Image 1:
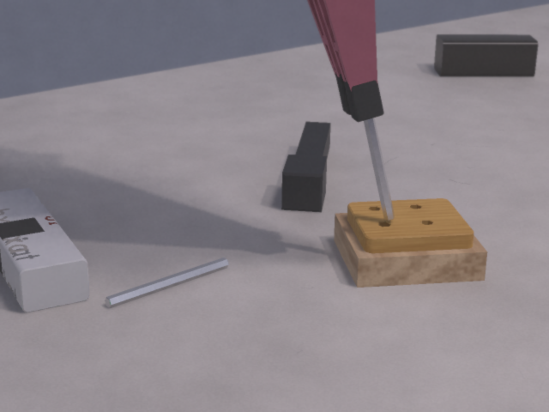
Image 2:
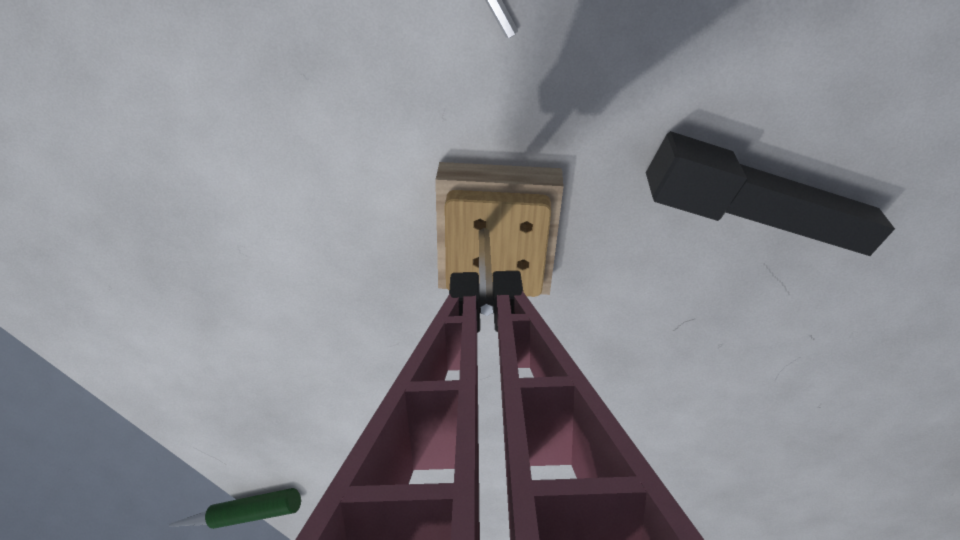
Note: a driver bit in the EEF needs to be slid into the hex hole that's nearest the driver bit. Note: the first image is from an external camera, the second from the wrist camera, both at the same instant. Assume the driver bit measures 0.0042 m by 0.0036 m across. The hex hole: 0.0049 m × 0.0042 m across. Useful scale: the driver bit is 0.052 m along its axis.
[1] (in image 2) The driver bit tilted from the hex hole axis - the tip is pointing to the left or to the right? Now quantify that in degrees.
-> 3° left
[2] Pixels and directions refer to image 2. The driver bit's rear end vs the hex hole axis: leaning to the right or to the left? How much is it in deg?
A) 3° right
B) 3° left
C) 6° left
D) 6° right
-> A
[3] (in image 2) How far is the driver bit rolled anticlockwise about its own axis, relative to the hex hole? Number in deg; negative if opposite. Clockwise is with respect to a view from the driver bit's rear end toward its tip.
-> 4
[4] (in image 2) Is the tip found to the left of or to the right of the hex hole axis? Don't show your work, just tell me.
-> right
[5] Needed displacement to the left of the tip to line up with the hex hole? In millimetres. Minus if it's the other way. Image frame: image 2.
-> 1.6
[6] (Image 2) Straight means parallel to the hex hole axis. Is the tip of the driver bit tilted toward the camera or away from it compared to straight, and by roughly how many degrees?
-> Away from the camera, 14°
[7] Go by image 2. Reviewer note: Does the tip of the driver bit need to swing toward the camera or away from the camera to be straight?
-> The tip needs to swing 14° toward the camera.
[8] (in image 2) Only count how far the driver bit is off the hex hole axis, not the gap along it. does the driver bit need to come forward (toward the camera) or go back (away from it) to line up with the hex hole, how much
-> forward, 2.3 mm
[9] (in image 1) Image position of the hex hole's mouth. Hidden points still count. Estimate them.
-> (384, 224)
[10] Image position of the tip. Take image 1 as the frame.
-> (389, 218)
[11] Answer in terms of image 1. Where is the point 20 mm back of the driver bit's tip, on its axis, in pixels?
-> (379, 169)
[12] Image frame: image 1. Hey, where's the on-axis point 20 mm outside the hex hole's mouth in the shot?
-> (387, 173)
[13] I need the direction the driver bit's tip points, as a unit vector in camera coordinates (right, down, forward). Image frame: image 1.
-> [0.23, 0.91, 0.34]
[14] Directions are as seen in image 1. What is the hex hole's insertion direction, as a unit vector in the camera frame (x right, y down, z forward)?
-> [-0.01, 0.93, 0.38]
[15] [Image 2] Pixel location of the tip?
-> (484, 233)
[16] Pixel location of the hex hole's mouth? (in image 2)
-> (480, 224)
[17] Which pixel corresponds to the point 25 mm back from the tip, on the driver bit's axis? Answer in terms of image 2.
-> (485, 265)
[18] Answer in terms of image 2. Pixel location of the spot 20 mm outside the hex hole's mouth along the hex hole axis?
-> (476, 261)
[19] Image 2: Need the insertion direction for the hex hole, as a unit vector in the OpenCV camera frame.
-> [0.06, -0.63, 0.77]
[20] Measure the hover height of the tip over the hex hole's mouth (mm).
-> 1.5
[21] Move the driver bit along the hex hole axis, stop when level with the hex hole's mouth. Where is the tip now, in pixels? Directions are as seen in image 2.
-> (484, 230)
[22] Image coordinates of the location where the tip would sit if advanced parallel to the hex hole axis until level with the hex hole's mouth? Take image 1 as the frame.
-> (389, 222)
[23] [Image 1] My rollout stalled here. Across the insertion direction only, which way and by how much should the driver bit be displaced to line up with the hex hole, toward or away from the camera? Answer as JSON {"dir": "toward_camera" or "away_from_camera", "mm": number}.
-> {"dir": "toward_camera", "mm": 2.1}
